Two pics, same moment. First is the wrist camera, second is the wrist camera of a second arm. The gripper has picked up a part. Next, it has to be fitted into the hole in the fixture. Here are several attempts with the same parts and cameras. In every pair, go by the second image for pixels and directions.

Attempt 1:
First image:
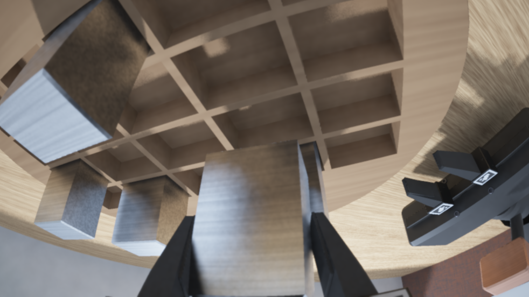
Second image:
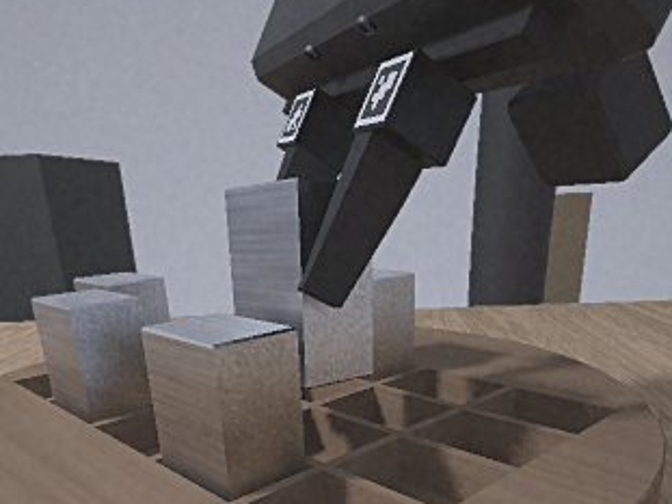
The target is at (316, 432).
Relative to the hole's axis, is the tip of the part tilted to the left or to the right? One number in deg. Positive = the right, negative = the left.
-1
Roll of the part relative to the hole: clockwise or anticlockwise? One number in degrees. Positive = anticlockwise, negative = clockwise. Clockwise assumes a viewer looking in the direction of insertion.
-3
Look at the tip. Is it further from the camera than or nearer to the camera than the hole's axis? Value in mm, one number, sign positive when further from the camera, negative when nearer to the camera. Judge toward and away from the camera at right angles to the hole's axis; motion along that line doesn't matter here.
+2

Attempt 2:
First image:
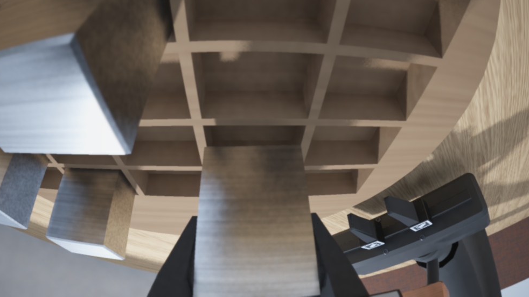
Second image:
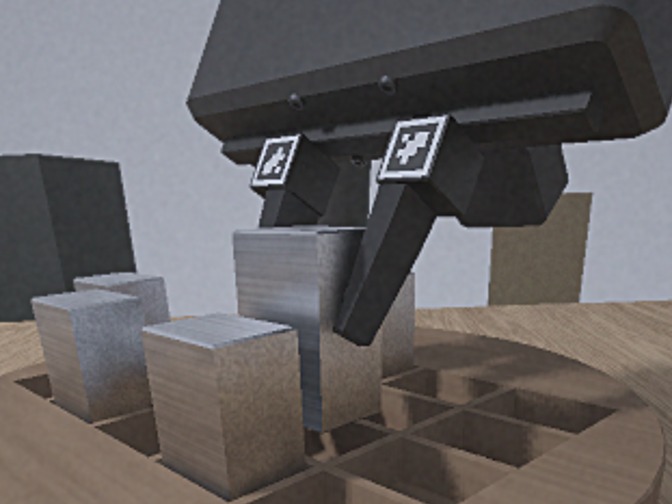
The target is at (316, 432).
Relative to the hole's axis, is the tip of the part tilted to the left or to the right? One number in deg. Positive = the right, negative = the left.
-1
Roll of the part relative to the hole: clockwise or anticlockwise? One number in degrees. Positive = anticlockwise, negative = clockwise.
+2
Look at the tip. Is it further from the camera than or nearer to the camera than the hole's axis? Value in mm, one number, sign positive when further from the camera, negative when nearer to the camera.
0

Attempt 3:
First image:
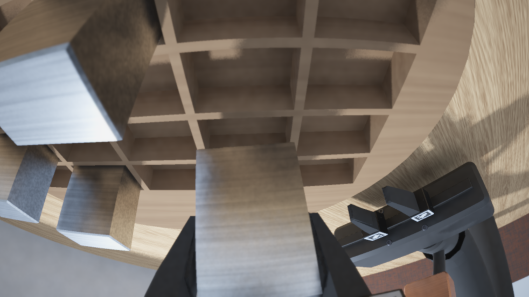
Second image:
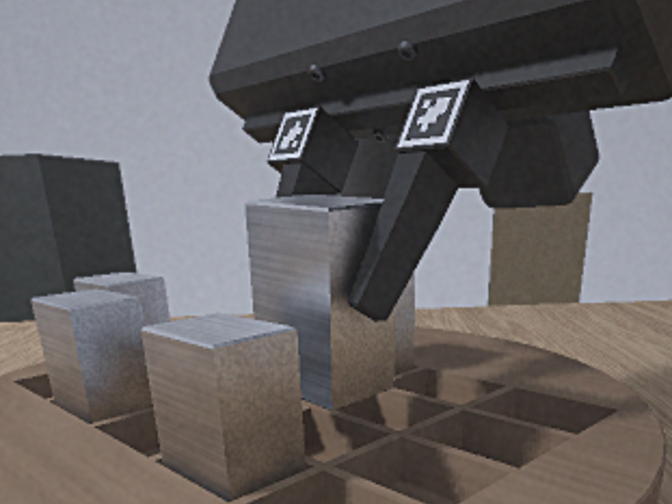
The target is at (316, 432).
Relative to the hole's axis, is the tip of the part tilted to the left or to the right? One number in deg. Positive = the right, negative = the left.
-1
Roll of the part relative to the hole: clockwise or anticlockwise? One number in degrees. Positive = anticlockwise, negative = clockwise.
-1
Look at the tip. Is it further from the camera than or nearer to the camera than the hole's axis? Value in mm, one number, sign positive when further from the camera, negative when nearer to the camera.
+3

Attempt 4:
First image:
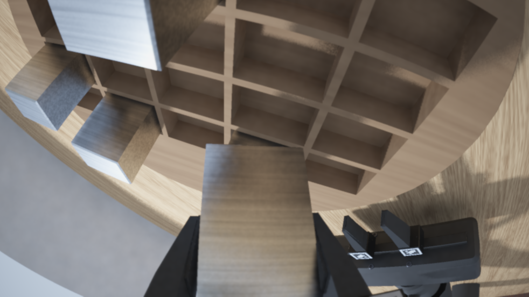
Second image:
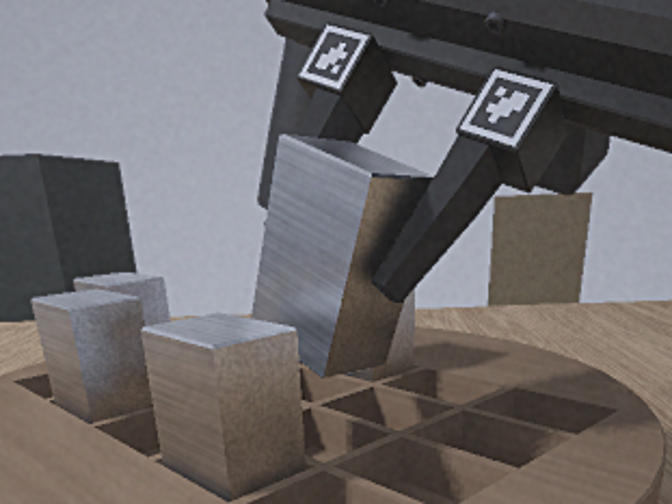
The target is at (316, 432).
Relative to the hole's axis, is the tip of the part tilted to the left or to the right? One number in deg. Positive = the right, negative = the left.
-14
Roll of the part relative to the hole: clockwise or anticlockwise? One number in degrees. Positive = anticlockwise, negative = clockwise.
-1
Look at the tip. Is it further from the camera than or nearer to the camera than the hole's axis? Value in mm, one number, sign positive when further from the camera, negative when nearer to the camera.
+2

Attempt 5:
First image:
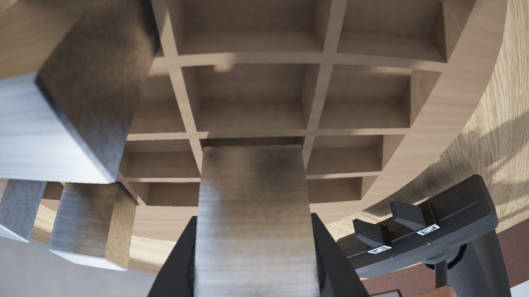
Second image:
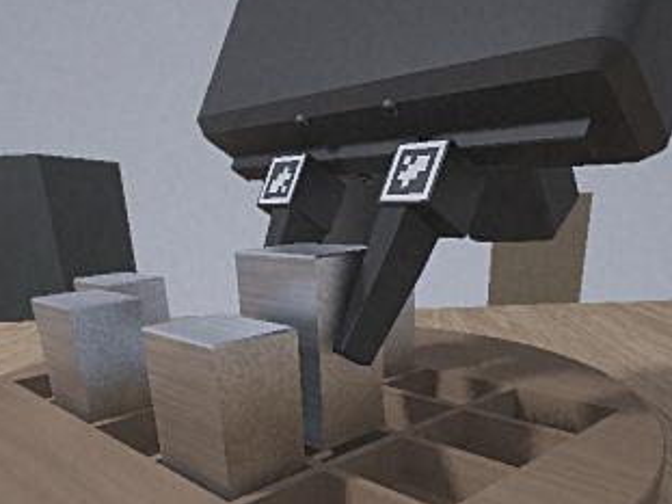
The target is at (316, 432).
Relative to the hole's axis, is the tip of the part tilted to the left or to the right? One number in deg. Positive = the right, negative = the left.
0
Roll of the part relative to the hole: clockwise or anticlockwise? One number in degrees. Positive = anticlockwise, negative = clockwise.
0
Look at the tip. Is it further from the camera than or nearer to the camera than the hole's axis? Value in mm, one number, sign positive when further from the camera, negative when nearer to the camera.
0

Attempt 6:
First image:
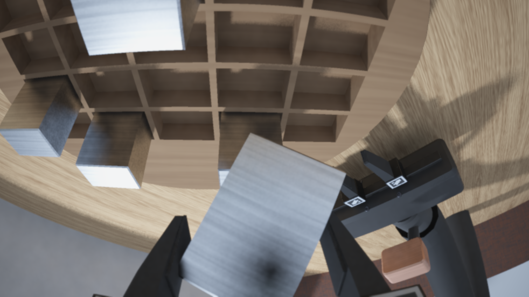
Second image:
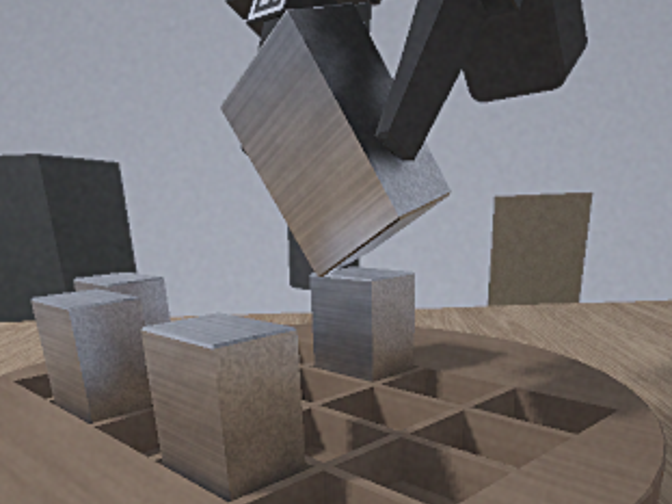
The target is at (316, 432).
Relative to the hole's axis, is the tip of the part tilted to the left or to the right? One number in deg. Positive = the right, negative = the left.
+29
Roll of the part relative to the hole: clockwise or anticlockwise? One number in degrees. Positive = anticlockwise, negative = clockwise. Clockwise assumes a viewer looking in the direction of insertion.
+4
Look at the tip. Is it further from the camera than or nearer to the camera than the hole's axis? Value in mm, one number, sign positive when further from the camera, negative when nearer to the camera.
+1
